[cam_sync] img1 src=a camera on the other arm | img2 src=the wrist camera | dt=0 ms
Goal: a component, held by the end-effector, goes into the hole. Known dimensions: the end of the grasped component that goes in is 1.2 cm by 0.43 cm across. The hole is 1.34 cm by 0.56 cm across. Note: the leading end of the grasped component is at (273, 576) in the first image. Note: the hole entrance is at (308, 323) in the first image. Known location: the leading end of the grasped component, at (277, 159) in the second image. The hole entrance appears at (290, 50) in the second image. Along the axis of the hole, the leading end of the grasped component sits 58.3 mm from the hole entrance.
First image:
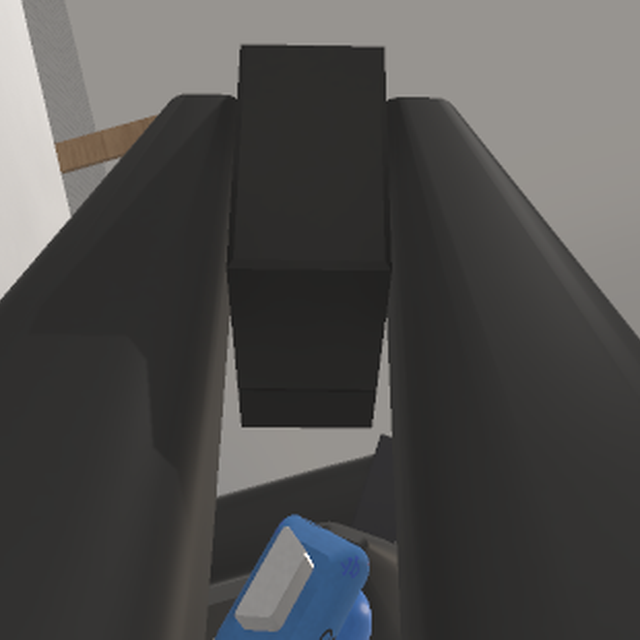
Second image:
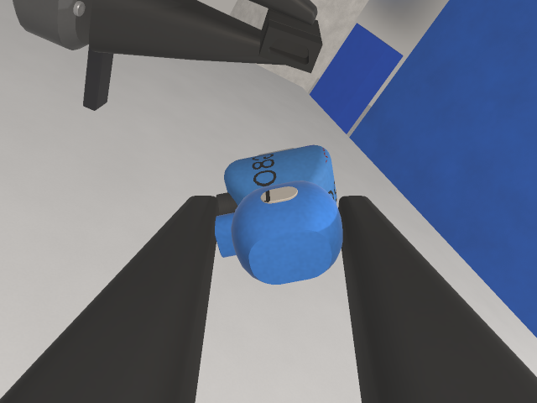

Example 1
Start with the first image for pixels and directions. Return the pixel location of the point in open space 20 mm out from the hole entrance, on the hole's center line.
(306, 423)
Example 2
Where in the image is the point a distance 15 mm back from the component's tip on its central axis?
(295, 611)
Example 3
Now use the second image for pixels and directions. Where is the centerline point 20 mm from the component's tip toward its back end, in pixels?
(283, 204)
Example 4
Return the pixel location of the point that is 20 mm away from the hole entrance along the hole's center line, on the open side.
(291, 76)
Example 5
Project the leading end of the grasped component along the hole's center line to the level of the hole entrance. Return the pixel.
(278, 58)
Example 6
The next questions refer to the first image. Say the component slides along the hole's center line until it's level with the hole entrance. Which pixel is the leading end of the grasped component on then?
(262, 356)
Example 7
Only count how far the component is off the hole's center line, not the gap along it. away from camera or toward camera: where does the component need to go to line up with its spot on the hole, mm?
away from camera, 2.8 mm
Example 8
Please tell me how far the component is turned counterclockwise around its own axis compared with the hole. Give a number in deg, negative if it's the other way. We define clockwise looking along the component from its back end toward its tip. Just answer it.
29.5
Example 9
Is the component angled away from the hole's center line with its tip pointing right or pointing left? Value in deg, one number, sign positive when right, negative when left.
-9.5
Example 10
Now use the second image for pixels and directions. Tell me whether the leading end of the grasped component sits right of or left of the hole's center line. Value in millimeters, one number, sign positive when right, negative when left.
-4.0
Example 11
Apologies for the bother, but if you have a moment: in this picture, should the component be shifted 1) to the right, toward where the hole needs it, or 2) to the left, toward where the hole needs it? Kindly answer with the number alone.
1
